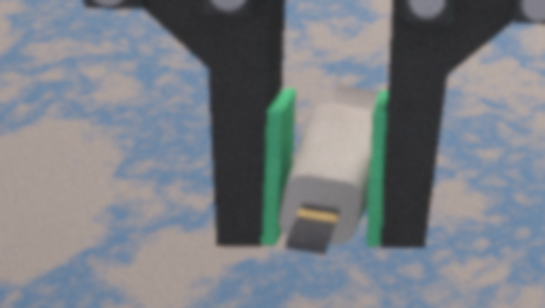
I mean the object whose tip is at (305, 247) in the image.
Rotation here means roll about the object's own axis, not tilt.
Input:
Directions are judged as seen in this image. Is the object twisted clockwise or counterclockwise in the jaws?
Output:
Clockwise

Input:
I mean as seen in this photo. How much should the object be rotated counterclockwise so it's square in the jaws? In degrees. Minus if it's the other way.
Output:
9

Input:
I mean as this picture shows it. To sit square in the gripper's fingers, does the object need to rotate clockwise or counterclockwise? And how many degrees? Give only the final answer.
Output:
Counterclockwise, 9 degrees
